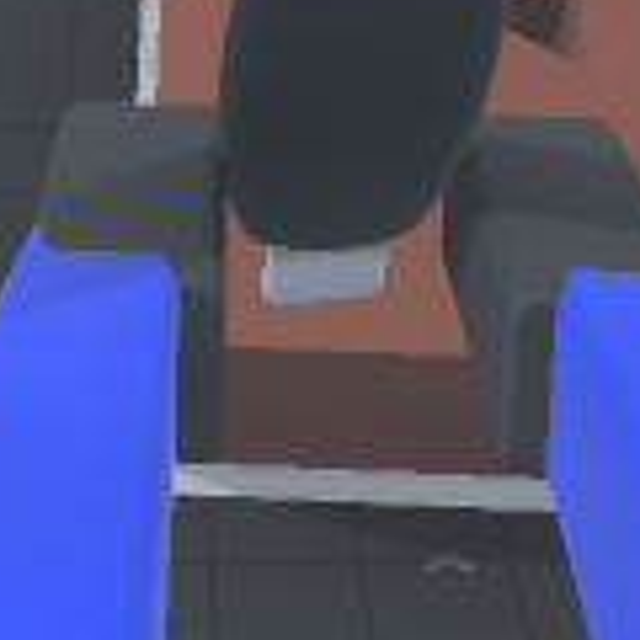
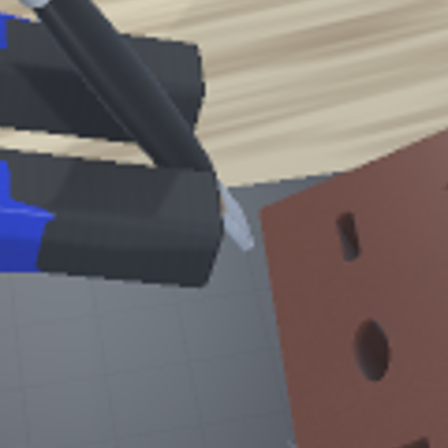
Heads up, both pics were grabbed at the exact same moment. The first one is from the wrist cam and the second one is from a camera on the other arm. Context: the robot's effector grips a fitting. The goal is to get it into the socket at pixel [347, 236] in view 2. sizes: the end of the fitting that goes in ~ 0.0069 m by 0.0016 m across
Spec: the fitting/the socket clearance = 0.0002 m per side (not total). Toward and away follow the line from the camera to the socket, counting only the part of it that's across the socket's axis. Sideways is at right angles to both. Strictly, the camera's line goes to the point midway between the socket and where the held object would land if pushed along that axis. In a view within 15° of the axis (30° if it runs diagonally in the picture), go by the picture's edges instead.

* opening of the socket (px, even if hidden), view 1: (301, 208)
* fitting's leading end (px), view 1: (321, 287)
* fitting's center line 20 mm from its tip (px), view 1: (348, 129)
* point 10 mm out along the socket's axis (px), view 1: (309, 130)
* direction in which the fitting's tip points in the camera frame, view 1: [0.03, 0.57, 0.82]
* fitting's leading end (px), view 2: (242, 229)
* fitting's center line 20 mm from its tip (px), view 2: (147, 112)
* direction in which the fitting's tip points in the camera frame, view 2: [0.45, 0.57, 0.69]
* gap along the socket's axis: 7.8 mm
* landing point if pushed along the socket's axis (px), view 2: (272, 272)
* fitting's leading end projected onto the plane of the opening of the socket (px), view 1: (314, 342)
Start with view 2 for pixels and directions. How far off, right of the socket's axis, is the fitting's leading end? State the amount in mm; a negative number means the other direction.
-9.2
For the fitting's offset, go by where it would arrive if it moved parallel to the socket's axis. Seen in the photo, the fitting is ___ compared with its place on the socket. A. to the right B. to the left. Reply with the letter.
B
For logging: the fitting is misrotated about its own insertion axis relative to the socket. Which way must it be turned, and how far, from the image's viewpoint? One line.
clockwise 8 degrees
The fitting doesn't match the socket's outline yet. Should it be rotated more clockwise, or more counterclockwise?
It should be rotated more clockwise.
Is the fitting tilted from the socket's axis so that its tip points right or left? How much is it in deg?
3 degrees right
